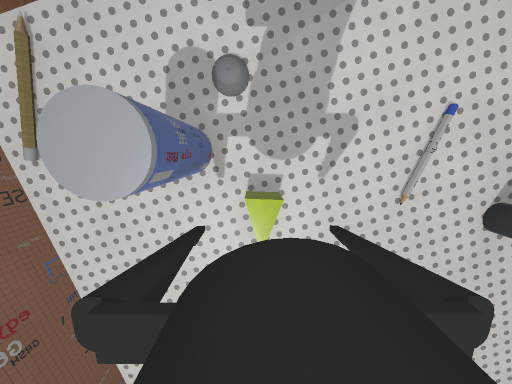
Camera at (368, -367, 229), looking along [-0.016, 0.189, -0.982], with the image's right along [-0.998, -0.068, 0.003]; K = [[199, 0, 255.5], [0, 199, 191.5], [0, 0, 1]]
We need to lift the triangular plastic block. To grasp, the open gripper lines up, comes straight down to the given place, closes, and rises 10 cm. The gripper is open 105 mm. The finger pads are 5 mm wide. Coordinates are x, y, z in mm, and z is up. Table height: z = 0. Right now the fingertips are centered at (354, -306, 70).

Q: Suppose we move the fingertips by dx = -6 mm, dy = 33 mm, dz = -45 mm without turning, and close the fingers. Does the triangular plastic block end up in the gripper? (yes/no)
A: yes
